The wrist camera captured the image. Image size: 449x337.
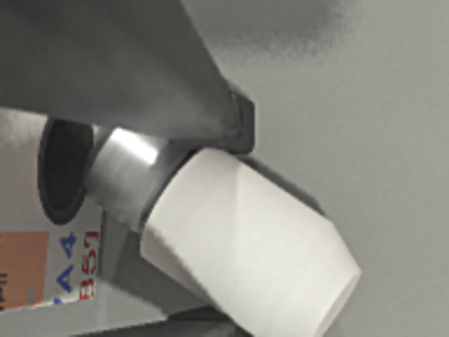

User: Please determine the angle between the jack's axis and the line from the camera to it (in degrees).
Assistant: 64.7 degrees

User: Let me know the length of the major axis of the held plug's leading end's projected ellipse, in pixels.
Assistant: 70 px

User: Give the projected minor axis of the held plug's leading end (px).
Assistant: 26 px

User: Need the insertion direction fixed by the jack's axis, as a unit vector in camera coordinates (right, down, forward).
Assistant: [-0.99, -0.11, 0.03]

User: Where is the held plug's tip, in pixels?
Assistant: (107, 149)

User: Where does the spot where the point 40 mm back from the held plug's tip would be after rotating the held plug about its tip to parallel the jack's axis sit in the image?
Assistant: (377, 177)

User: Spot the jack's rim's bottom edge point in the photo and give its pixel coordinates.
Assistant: (61, 212)

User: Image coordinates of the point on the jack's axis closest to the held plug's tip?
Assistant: (93, 162)

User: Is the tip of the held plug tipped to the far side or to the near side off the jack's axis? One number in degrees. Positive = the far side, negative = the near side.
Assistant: 1.9

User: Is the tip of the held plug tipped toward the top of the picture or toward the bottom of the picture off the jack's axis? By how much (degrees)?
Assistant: up, 26.9 degrees

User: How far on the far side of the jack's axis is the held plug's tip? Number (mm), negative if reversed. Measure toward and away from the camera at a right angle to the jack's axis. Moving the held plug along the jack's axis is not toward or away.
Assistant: 4.5

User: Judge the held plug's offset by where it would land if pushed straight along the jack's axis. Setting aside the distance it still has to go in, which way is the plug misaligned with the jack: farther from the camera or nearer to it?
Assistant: Farther

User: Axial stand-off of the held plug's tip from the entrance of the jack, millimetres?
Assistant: 4.3 mm

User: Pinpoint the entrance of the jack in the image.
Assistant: (66, 159)

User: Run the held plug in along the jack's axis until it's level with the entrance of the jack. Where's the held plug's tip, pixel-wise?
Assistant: (81, 147)
